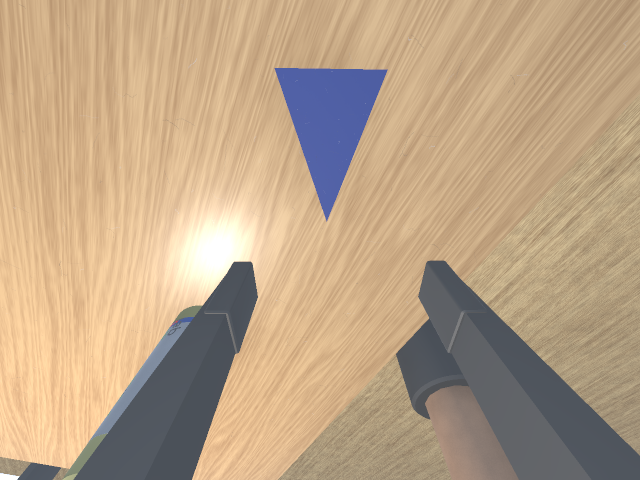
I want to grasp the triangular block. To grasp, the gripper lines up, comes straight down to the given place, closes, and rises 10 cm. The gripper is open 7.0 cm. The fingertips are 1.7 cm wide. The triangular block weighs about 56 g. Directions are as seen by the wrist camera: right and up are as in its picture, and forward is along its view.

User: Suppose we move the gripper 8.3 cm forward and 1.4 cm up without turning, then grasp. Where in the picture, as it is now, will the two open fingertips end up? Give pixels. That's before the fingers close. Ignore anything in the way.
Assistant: (284, 243) and (375, 243)

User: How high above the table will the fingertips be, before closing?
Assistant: 1.5 cm

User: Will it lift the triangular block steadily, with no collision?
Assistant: No

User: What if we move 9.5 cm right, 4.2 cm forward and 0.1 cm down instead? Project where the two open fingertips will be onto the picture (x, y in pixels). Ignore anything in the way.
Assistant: (432, 269) and (549, 269)

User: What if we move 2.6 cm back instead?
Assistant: (233, 294) and (457, 293)
